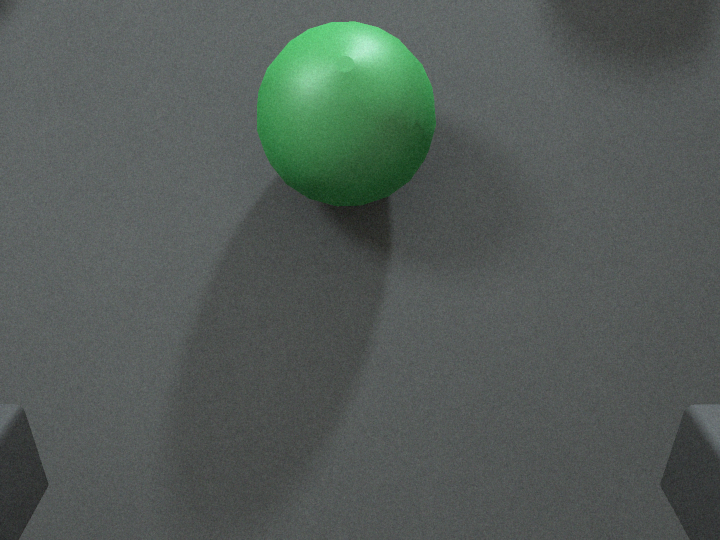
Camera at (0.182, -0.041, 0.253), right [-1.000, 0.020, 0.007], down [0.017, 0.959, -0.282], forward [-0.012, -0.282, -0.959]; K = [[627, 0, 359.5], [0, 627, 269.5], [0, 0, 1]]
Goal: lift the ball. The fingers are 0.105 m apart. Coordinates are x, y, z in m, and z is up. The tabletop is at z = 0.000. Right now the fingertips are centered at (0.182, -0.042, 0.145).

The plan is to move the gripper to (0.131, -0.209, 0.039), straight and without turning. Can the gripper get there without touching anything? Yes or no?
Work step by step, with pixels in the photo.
Path of the gripper's tip: (355, 446) to (472, 17)
Height above the table: 0.145 m to 0.039 m
After 0.146 m, a finger hits the ball at (298, 102).
Answer: No
